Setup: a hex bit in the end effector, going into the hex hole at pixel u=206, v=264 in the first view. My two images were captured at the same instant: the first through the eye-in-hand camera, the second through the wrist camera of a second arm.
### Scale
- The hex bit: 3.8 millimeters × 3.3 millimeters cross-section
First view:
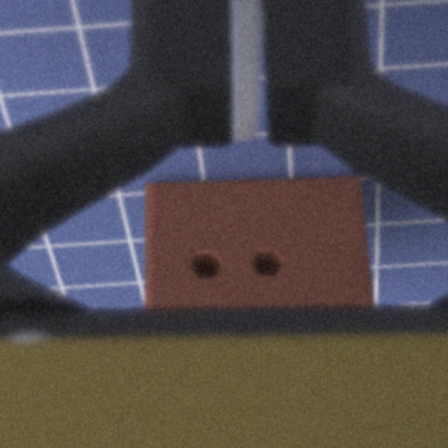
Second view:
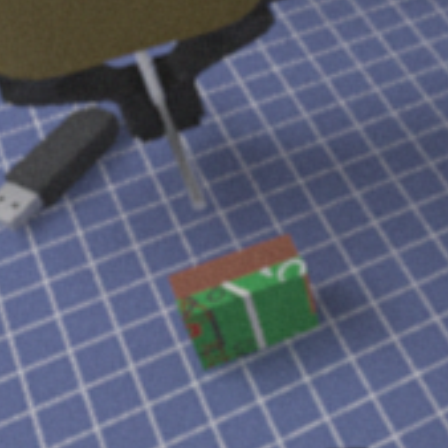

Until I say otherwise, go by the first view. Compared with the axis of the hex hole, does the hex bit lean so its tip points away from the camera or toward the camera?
Away

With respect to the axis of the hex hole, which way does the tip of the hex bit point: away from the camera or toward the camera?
Away

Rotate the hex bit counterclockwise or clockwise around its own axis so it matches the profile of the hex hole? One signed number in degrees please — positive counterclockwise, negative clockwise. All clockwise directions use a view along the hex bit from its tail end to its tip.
-0.1

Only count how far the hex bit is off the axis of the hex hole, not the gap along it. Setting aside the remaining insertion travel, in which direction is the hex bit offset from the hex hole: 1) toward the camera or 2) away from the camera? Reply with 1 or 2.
2
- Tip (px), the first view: x=244, y=129
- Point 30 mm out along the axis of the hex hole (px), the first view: x=201, y=137
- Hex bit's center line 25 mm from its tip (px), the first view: x=245, y=17
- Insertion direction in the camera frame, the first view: [0.01, 0.66, 0.75]
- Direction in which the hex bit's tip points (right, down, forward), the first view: [0.01, 0.56, 0.83]
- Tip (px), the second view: x=200, y=206
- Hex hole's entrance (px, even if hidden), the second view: x=209, y=284
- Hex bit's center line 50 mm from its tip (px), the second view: x=152, y=81
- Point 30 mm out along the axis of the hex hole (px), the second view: x=179, y=205
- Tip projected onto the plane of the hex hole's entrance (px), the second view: x=230, y=281
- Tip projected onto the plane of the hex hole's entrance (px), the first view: x=243, y=251
